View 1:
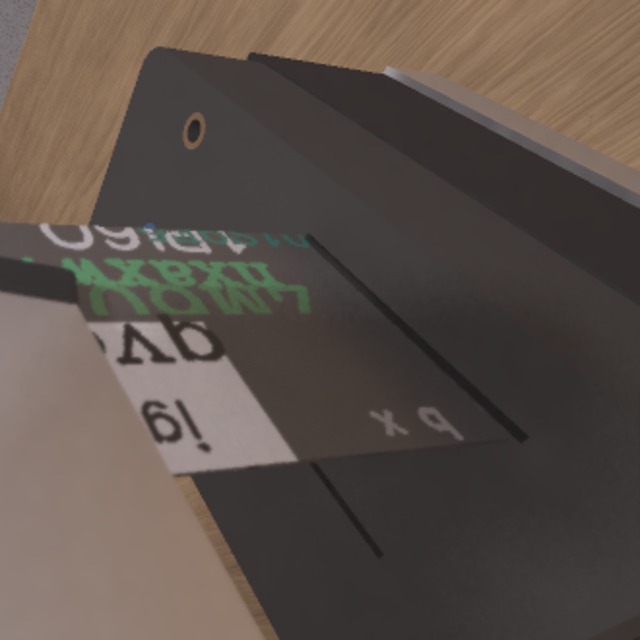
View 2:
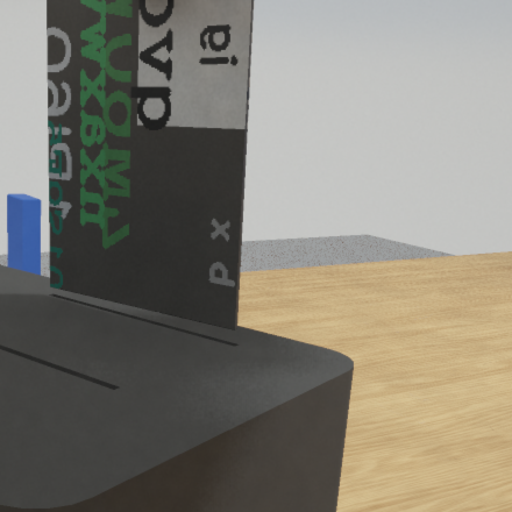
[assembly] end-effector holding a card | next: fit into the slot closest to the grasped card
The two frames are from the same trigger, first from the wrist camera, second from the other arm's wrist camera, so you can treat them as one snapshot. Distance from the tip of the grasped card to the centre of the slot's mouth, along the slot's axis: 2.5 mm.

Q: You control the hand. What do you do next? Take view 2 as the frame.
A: It's lined up and straight, so push it straight in.
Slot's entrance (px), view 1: (396, 319)
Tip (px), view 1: (385, 320)
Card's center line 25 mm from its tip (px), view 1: (272, 321)
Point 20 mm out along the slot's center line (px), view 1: (310, 321)
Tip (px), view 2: (134, 306)
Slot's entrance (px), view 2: (134, 317)
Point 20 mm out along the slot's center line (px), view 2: (138, 228)
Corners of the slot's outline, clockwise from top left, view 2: (49, 295), (54, 294), (236, 343), (232, 345)
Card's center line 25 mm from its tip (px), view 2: (136, 193)
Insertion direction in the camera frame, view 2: [-0.04, 0.96, 0.26]
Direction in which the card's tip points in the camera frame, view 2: [-0.02, 0.97, 0.26]
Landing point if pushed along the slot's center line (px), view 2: (134, 317)
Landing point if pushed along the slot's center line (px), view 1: (395, 320)
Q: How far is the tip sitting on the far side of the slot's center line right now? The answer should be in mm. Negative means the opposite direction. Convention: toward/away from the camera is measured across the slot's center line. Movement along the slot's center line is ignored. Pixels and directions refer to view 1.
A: 0
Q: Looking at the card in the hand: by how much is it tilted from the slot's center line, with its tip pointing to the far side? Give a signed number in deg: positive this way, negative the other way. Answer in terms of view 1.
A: -1
